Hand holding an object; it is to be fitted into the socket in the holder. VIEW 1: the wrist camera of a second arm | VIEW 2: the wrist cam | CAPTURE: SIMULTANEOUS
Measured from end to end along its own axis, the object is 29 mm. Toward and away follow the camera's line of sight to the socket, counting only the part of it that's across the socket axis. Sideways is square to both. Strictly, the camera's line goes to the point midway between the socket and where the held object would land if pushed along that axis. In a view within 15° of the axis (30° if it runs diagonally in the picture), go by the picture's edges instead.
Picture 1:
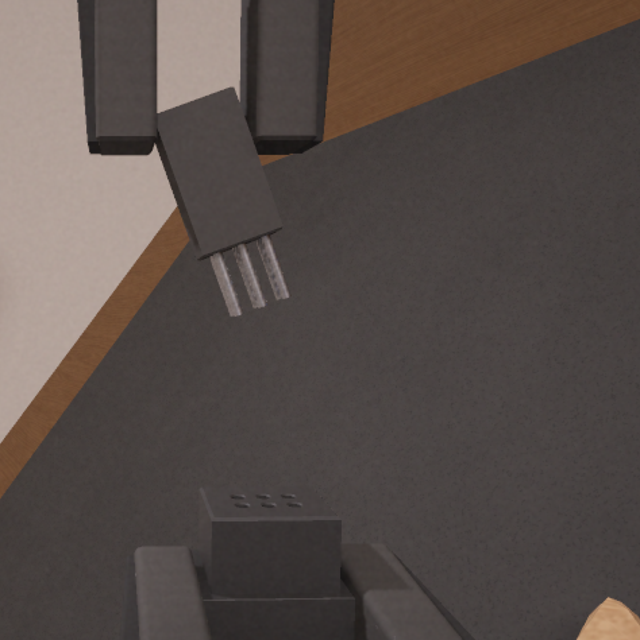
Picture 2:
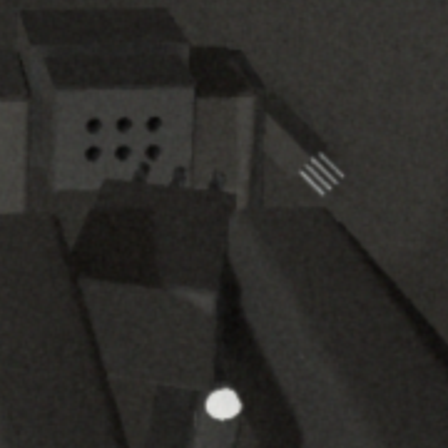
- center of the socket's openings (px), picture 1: [265, 500]
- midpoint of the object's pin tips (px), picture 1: [260, 306]
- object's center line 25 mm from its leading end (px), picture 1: [200, 138]
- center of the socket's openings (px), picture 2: [124, 139]
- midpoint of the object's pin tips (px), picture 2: [179, 190]
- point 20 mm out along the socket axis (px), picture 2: [161, 219]
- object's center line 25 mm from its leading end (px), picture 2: [144, 306]
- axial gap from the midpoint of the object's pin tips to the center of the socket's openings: 26.1 mm
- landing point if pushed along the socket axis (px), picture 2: [127, 88]
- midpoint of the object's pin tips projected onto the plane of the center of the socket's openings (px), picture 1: [257, 486]

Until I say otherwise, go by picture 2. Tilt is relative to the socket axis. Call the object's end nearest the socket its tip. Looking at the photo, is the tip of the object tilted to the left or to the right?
To the right.

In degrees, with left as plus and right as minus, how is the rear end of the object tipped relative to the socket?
+15.6°

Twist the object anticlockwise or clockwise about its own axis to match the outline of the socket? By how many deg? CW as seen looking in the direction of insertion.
0.0 deg

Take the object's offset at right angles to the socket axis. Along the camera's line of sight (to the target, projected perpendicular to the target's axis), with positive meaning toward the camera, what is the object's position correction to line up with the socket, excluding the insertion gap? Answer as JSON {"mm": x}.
{"mm": -5.5}

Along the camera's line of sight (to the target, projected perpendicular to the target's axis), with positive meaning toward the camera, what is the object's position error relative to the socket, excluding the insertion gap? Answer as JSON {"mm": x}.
{"mm": 5.5}

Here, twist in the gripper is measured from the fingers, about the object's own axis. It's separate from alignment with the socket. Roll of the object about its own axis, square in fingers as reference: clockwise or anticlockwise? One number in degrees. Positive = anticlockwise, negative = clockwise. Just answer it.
-0.7

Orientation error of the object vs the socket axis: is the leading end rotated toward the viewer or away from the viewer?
away

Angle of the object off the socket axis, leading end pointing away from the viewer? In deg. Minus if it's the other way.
12.6

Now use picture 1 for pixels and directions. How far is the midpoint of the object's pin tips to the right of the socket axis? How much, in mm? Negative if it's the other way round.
-1.1

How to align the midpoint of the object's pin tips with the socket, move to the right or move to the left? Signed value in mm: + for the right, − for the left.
1.1
